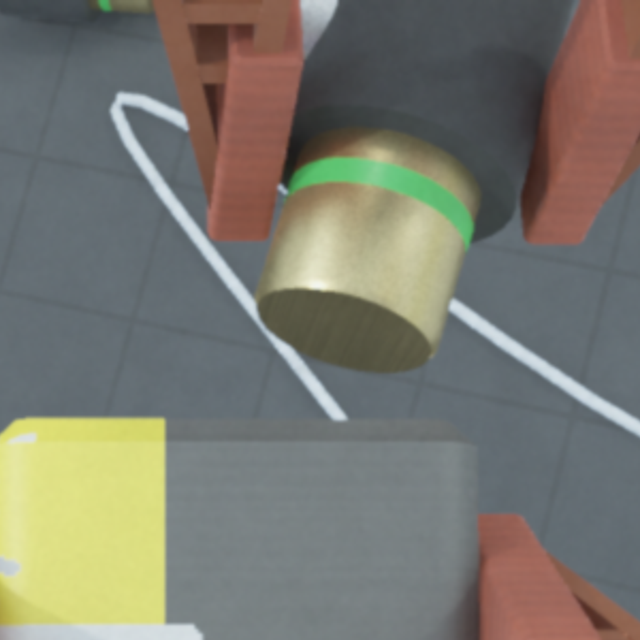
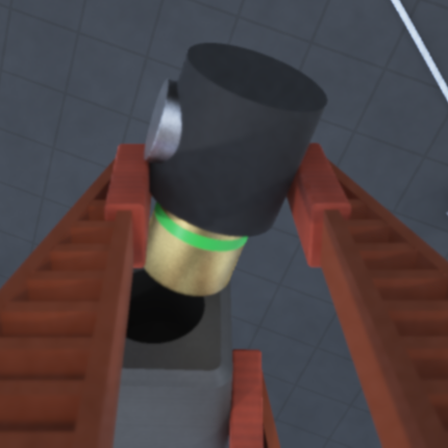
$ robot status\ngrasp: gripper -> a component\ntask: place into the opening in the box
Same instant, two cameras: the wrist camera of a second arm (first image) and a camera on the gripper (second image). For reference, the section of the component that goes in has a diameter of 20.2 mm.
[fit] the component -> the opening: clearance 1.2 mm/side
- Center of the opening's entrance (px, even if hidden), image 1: (281, 447)
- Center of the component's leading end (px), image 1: (342, 332)
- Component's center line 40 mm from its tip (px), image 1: (440, 11)
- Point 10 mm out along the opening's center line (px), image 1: (281, 354)
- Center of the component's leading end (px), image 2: (183, 266)
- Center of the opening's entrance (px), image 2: (154, 304)
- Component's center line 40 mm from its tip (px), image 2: (247, 102)
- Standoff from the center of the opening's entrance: 12.3 mm
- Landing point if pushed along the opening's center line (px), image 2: (183, 305)
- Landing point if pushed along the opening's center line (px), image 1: (343, 447)
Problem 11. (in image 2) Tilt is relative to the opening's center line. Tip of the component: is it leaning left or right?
Left.
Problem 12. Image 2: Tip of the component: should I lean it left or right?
Right.
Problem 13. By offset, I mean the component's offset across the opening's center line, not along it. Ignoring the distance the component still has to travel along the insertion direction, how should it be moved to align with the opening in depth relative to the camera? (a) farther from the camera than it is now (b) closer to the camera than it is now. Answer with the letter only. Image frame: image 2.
a
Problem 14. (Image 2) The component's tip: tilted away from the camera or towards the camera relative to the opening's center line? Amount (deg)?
Towards, 8°
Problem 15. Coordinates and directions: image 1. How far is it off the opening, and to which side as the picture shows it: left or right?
6.5 mm to the right
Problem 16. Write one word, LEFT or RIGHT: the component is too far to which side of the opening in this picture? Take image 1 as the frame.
RIGHT
